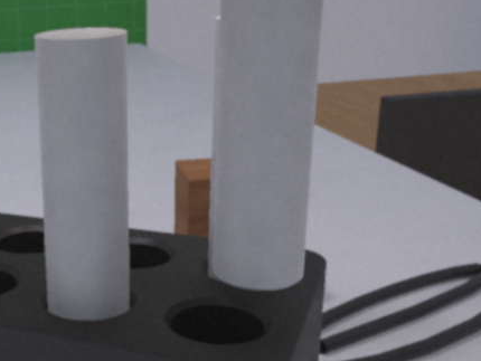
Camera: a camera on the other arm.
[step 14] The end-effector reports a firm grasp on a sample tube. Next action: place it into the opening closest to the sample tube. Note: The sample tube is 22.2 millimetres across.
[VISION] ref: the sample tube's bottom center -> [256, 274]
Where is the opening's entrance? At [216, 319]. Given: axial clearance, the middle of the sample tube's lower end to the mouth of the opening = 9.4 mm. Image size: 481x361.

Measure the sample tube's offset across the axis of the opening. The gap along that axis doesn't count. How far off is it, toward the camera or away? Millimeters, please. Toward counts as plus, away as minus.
-9 mm
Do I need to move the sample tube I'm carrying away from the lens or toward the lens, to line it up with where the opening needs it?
I need to move it toward the lens.
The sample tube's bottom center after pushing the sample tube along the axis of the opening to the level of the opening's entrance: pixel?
[255, 307]
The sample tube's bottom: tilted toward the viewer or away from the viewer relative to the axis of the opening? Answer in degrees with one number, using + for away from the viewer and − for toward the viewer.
0
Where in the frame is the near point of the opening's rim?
[214, 341]
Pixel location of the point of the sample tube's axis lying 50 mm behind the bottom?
[266, 77]
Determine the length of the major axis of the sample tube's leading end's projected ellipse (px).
82 px
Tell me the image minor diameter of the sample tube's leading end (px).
31 px
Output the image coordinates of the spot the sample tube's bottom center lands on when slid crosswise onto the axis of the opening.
[218, 285]
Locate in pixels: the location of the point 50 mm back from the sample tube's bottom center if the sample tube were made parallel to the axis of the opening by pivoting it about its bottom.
[266, 77]
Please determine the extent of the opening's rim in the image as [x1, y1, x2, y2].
[170, 299, 264, 341]
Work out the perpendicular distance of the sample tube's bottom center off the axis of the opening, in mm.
13 mm
